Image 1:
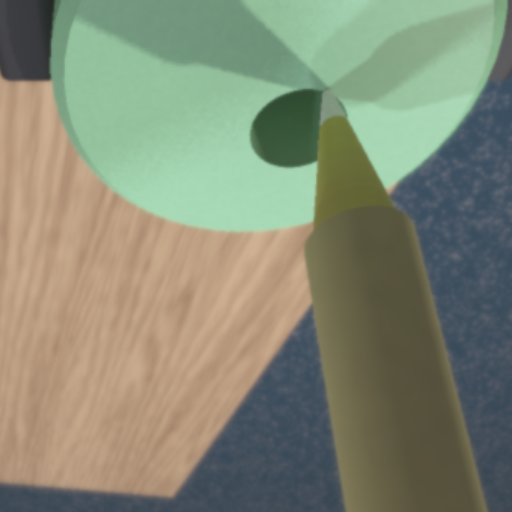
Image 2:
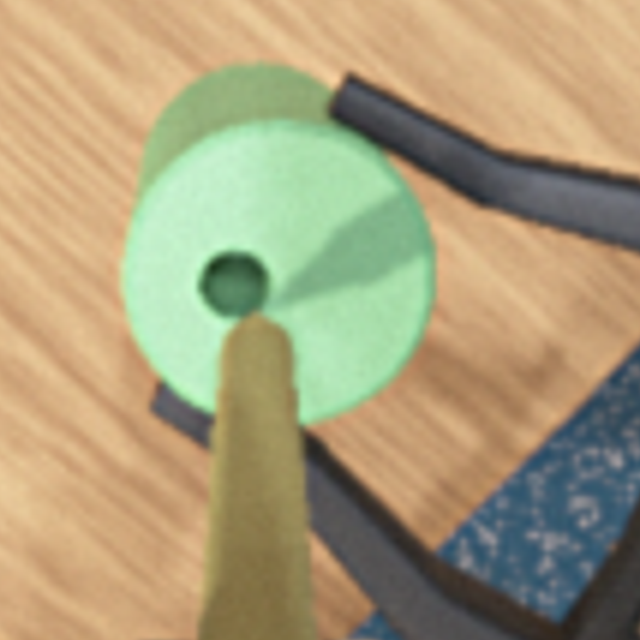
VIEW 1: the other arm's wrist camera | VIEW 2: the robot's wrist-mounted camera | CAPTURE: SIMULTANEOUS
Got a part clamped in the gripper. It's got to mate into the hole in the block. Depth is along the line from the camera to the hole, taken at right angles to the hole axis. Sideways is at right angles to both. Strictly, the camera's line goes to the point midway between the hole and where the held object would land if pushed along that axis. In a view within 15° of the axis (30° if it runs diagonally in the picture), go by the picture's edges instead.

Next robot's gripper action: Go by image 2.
Swing the part's back end 2 degrees right, pivoting on its leading end. Move the part 3.3 mm left and 4.4 mm up in the image. Then slide it straight in.
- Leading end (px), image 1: (327, 93)
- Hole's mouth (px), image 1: (298, 130)
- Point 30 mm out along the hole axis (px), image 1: (333, 348)
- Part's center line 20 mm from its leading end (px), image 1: (357, 237)
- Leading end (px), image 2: (257, 313)
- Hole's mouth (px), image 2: (235, 285)
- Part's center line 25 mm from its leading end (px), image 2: (257, 362)
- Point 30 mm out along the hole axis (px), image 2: (241, 340)
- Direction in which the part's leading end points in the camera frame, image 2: [0.00, -0.27, 0.96]
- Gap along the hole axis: 0.2 mm
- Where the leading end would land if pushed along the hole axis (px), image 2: (257, 313)
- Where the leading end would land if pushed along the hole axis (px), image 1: (327, 92)
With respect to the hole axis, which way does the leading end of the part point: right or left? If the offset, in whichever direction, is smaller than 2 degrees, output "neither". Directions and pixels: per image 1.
neither
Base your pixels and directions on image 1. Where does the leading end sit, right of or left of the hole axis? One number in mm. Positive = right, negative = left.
3.7
